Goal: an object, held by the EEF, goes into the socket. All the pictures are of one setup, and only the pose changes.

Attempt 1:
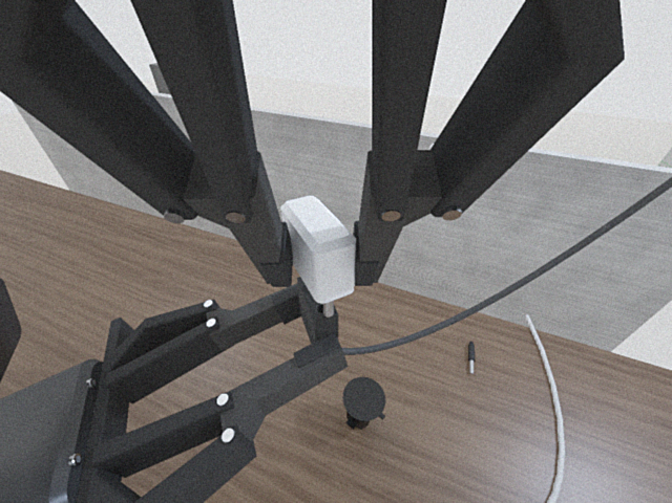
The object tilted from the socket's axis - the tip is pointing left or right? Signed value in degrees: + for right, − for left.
0

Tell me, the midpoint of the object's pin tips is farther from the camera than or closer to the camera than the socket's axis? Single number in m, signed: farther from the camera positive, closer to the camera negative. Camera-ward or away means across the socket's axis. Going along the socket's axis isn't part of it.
-0.0053

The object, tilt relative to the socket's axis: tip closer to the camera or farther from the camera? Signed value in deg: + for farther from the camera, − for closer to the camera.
0
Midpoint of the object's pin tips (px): x=319, y=299
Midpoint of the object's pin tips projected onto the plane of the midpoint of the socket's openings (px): x=319, y=302
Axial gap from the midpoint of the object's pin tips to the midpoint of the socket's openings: 0.0015 m

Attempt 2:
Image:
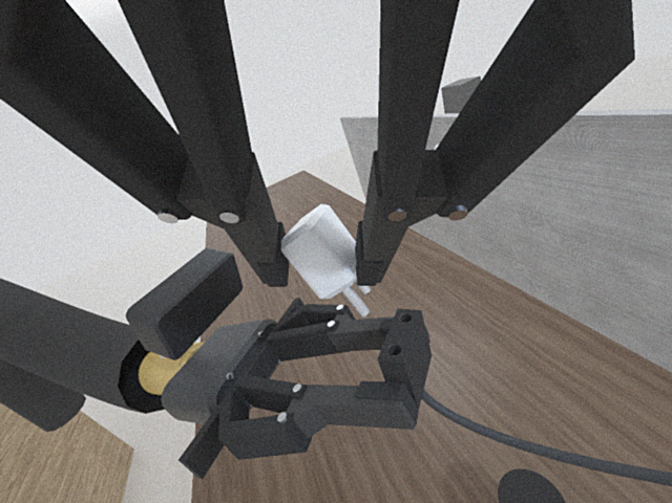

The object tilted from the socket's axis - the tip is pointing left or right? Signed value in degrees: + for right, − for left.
18

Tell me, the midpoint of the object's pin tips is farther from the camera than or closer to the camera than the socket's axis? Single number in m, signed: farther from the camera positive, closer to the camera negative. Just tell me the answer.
0.0070

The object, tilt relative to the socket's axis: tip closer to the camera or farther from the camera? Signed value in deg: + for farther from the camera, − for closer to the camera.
-12
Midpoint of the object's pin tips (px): x=366, y=302
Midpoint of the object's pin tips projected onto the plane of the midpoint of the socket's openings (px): x=375, y=328
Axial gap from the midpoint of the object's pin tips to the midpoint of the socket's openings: 0.0155 m

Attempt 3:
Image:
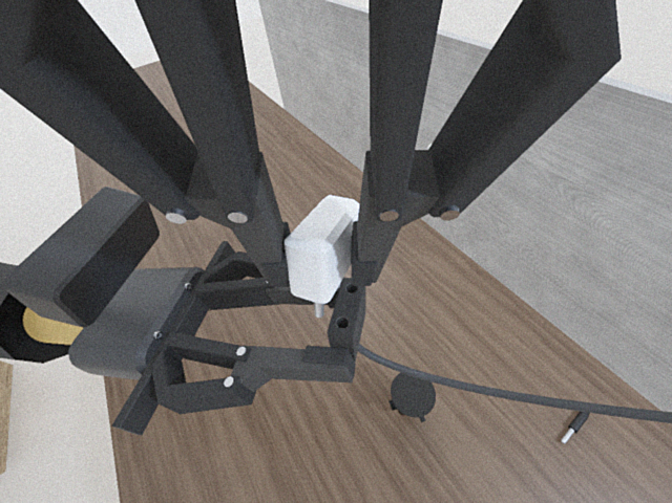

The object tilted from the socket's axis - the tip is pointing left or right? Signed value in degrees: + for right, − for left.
-5

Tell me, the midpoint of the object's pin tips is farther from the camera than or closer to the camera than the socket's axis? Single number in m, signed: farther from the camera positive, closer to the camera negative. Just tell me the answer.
0.0027

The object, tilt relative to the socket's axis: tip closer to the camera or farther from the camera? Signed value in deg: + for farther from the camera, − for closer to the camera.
-10
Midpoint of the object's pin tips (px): x=327, y=299
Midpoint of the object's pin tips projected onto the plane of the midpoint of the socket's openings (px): x=328, y=302
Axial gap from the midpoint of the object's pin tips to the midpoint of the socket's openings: 0.0024 m

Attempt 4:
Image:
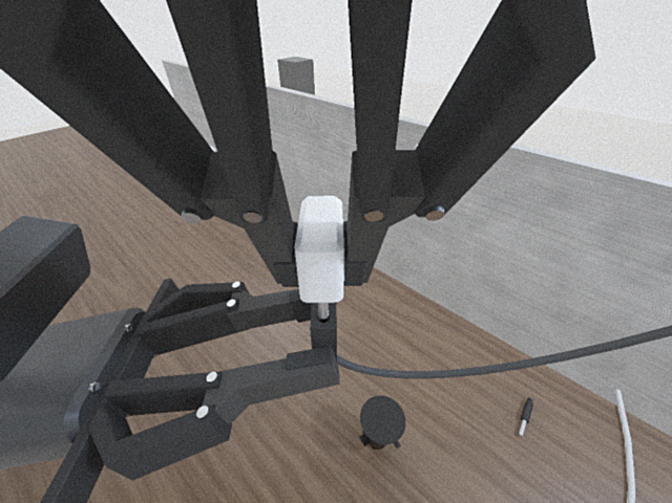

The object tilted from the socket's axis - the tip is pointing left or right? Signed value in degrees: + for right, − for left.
0

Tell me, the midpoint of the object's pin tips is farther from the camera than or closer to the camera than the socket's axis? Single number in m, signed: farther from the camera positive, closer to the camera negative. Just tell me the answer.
0.0000

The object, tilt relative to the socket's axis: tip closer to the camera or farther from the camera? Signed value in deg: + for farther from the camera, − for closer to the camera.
0
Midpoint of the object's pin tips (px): x=324, y=299
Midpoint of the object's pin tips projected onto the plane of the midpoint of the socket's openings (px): x=324, y=301
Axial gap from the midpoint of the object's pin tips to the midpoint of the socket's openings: 0.0014 m

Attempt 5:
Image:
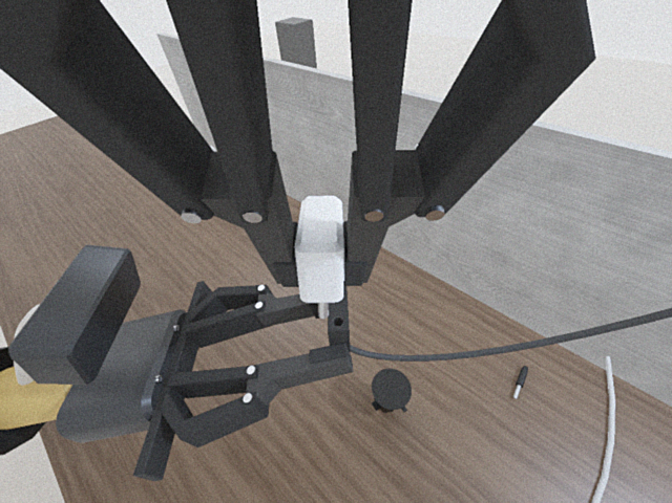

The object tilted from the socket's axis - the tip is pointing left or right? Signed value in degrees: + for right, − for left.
-3

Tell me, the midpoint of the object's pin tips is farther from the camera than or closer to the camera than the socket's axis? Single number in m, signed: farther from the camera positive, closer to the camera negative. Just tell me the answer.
-0.0145

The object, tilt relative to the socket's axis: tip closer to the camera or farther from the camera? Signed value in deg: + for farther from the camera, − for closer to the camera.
-6
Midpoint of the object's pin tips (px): x=324, y=299
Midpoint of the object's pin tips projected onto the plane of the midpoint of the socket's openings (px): x=328, y=330
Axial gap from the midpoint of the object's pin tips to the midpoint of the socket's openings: 0.0271 m

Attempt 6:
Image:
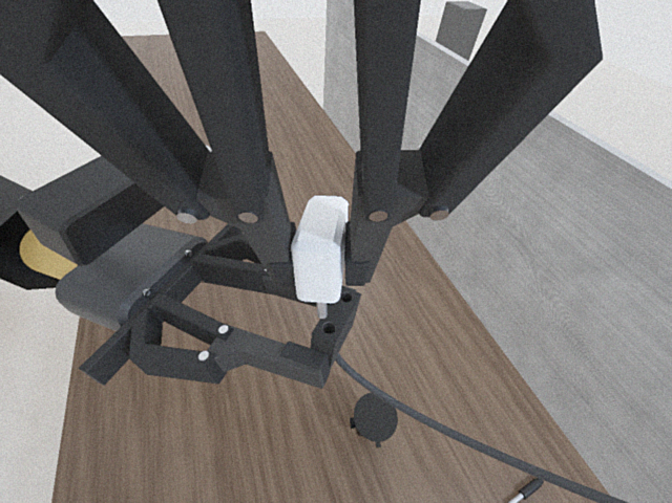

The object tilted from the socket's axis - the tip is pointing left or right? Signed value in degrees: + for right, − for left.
7

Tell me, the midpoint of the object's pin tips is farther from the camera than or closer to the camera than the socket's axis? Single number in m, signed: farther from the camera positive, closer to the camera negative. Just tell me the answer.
0.0027

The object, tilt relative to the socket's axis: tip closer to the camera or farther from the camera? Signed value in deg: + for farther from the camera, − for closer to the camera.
-9
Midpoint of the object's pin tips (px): x=325, y=299
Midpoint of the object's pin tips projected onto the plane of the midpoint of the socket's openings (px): x=324, y=304
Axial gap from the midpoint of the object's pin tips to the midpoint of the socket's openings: 0.0042 m
